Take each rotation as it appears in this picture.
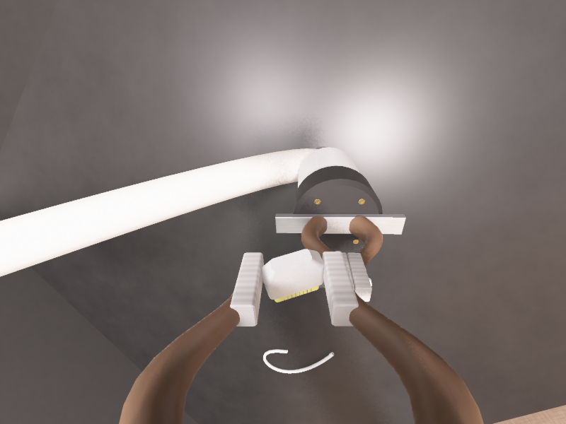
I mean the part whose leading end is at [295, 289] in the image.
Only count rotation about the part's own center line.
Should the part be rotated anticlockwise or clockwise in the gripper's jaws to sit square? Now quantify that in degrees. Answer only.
Clockwise, 16.0°
